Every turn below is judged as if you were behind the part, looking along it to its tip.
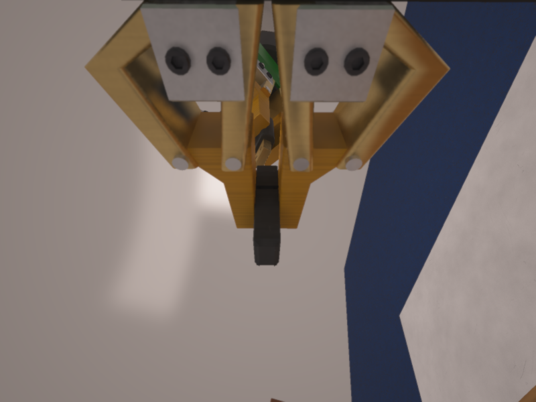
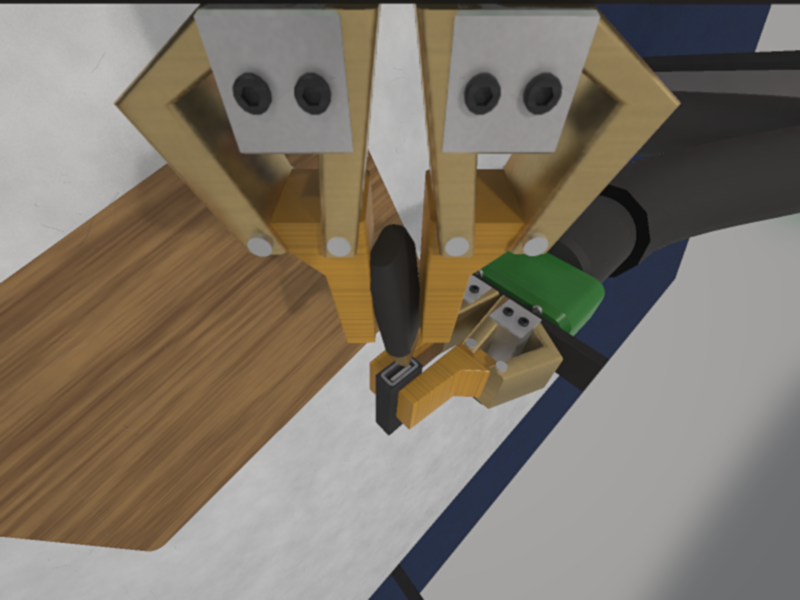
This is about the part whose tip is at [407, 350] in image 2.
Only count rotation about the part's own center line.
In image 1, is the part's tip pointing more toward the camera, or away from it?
toward
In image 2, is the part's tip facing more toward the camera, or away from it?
away
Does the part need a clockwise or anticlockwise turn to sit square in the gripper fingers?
anticlockwise
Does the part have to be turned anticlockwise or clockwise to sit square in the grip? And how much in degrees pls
anticlockwise, 20.7°
